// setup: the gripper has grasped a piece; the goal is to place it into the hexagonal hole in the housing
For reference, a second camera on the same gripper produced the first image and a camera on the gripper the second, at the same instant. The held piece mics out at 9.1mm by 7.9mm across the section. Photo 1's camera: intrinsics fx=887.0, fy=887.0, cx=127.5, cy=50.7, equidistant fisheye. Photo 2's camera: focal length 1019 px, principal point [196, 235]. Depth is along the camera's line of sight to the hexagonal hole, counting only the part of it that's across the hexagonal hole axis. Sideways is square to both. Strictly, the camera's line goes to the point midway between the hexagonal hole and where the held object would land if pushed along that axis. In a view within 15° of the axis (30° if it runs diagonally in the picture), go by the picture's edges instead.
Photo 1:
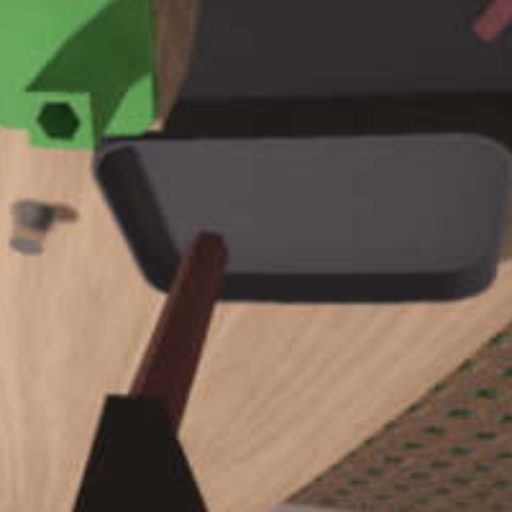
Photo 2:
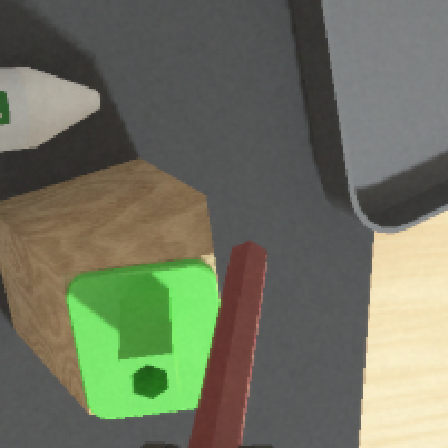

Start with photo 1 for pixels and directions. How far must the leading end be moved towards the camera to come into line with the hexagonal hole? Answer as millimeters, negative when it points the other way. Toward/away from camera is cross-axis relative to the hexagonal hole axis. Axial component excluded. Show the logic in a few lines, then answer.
Photo 1: leading end at [209, 248], hexagonal hole at [58, 121]
Photo 2: leading end at [249, 257], hexagonal hole at [149, 381]
Let g be the gap along the axis, d the offset away from photo 1's camera, and s the offset to the right in photo 1
s ≈ 39.8 mm
In photo 1 it looks 4.1 mm out along the axis: 0.52 g + 0.84 d - 0.18 s = 4.1
In photo 2 it looks 22.5 mm across the axis (right is positive): 0.96 d + 0.29 s = 22.5
Solving: g = 3.2 mm, d = 11.4 mm
Answer: 11.4
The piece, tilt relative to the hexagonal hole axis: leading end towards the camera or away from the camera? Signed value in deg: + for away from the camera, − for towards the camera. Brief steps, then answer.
Leading end at [209, 248]
50 mm back along its center line: [167, 370]
If it were straight, that would be at [163, 410]
The difference has a component of 35.8 px towards the camera
At about 4.42 px/mm, that's 35.8 / 4.42 = 8.1 mm
Its back end leans asin(8.1 / 50) = 9° that way, so its leading end points away from the camera
Answer: 9
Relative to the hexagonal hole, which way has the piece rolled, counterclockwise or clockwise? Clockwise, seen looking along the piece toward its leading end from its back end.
Clockwise
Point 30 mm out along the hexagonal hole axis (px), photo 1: [9, 191]
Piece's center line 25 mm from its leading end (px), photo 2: [239, 311]
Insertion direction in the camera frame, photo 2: [-0.05, -0.42, 0.91]
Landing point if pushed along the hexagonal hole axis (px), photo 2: [247, 250]
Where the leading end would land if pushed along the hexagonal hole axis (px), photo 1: [211, 239]
